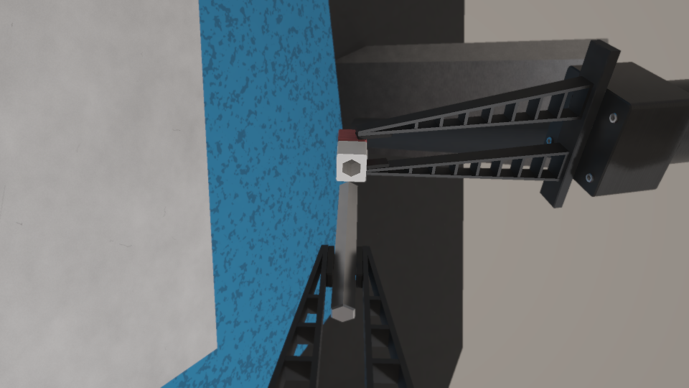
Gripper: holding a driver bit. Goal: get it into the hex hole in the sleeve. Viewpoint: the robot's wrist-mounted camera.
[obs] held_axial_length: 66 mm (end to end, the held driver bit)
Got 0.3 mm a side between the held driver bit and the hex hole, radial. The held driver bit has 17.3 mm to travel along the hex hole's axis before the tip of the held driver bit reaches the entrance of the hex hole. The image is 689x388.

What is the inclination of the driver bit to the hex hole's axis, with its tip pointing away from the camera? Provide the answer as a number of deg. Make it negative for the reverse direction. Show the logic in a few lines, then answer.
If it were straight, the driver bit would be seen about 36° from end-on
It's seen about 36° from end-on
Its tail end leans 36 - 36 = 0°
Answer: 0
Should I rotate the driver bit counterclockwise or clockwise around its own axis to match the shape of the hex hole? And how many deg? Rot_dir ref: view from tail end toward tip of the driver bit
0°
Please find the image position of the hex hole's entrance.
[351, 168]
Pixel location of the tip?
[348, 189]
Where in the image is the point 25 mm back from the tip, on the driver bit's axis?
[346, 227]
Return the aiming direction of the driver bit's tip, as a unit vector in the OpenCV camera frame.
[0.03, -0.60, 0.80]
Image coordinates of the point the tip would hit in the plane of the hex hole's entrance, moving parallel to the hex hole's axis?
[349, 166]
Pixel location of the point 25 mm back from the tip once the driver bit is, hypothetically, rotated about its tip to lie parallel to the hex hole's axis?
[347, 227]
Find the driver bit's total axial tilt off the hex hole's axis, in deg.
0°
